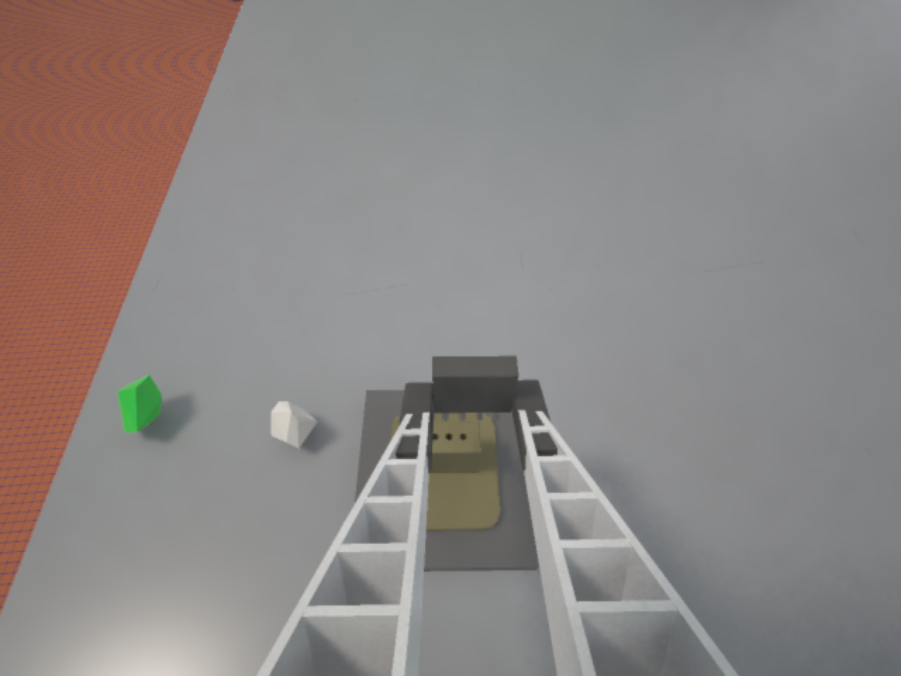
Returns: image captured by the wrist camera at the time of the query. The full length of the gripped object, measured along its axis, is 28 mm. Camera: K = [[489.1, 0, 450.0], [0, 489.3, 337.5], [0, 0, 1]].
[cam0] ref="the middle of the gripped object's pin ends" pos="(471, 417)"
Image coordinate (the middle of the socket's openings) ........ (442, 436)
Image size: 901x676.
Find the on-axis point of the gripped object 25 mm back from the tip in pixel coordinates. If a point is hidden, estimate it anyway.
(474, 373)

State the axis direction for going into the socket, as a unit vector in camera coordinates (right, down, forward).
[0.00, 0.59, 0.81]

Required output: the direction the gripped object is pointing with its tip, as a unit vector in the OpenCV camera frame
[0.00, 0.59, 0.81]

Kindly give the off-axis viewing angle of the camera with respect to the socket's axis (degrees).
25°

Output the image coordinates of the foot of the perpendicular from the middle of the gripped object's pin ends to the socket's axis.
(440, 391)

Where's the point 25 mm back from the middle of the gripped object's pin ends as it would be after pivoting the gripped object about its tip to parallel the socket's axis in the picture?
(474, 373)

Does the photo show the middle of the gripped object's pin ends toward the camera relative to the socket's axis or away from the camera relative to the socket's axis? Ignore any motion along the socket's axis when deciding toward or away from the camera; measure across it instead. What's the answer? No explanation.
toward

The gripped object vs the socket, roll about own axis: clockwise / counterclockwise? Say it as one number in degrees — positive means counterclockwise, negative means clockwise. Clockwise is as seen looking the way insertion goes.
0
